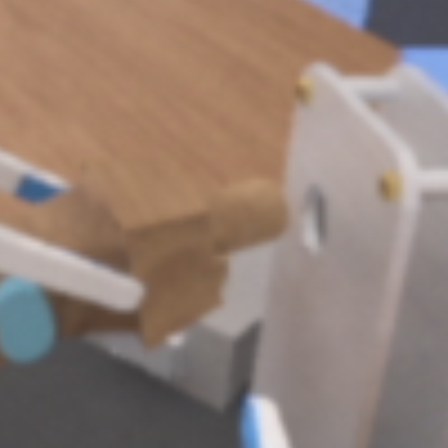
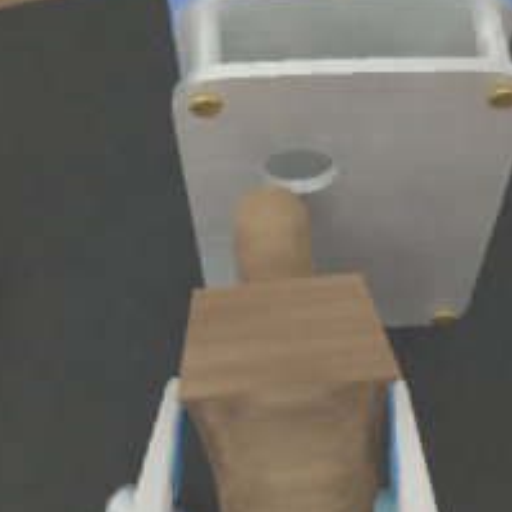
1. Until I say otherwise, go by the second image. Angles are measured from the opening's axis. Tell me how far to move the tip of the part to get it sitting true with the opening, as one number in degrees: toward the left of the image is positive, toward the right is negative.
-4°
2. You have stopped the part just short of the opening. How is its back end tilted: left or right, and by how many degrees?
Right, 4°
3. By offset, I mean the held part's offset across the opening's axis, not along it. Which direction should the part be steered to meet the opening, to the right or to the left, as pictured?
It should be steered to the right.
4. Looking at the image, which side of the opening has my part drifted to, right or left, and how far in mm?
Left, 6 mm
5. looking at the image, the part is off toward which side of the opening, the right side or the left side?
the left side
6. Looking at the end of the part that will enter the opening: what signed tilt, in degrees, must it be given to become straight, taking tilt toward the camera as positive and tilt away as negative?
-15°
